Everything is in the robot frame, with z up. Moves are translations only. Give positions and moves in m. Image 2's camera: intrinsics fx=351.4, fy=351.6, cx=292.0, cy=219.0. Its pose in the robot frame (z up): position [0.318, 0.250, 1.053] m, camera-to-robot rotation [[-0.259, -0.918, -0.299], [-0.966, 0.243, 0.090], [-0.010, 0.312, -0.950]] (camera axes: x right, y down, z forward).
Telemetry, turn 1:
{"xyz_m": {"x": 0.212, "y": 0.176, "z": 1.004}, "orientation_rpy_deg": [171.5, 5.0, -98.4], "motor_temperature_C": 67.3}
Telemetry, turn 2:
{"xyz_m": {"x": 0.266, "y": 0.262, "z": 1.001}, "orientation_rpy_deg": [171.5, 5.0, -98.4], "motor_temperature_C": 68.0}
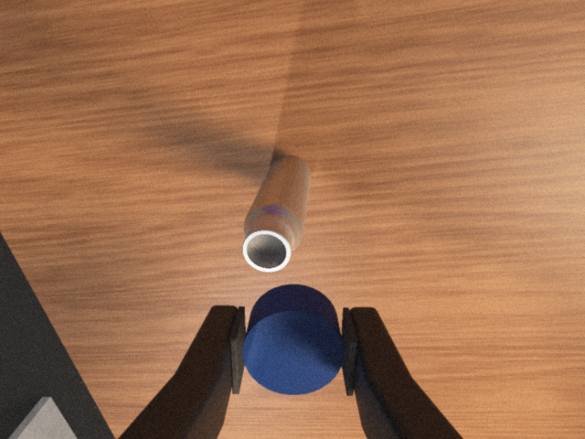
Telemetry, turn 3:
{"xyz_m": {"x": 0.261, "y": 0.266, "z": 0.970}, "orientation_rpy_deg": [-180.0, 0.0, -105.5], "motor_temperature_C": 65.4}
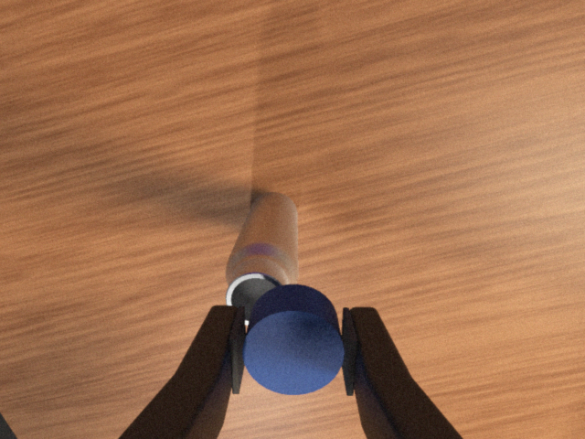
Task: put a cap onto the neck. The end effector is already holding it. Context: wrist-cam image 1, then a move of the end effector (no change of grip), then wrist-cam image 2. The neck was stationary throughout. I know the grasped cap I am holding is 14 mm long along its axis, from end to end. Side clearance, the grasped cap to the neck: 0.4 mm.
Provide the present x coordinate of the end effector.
0.261
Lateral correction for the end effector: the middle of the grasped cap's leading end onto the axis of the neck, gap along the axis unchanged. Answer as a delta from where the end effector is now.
{"x": 0.003, "y": 0.012, "z": 0.000}
